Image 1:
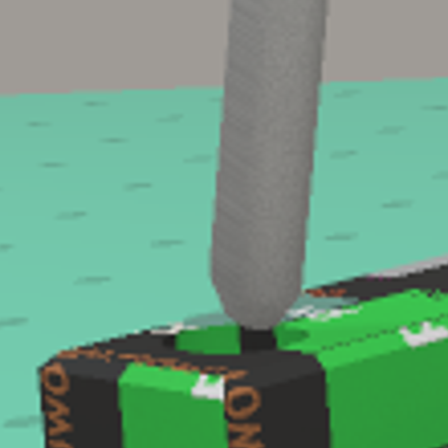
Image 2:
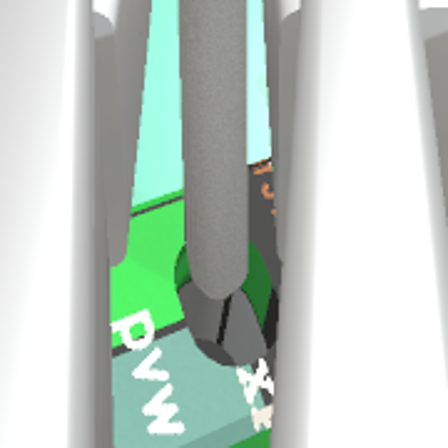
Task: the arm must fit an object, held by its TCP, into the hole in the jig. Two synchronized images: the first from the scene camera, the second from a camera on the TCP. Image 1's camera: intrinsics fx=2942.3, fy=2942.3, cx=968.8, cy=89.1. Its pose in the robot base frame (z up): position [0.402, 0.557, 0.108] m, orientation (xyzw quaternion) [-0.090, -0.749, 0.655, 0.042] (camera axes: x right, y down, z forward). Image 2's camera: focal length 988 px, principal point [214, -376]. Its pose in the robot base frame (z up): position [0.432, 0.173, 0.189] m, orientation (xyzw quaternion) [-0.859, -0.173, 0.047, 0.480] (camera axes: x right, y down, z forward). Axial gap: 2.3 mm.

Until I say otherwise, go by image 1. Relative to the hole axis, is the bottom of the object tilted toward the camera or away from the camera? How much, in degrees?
away, 11 deg

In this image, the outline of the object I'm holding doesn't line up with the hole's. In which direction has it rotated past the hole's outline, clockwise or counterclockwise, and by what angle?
Clockwise, 11°.

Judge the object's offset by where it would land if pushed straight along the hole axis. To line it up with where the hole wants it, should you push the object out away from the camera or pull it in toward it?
Push out

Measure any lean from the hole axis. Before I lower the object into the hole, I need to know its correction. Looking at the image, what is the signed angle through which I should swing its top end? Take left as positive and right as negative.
9°

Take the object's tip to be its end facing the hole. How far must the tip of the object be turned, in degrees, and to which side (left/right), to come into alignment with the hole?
9 degrees, right
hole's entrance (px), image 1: [235, 338]
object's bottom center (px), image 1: [252, 316]
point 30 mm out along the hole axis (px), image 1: [209, 61]
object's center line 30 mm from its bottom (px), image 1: [275, 50]
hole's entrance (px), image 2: [226, 293]
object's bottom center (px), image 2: [216, 273]
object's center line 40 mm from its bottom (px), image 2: [212, 32]
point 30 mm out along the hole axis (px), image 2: [250, 172]
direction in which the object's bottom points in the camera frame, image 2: [0.01, 0.95, 0.33]
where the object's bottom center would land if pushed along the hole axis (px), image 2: [214, 282]
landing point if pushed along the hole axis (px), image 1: [253, 337]

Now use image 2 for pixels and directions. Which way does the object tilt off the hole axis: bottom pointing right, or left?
right

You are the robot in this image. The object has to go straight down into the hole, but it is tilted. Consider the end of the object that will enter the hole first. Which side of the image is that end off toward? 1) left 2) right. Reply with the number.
2
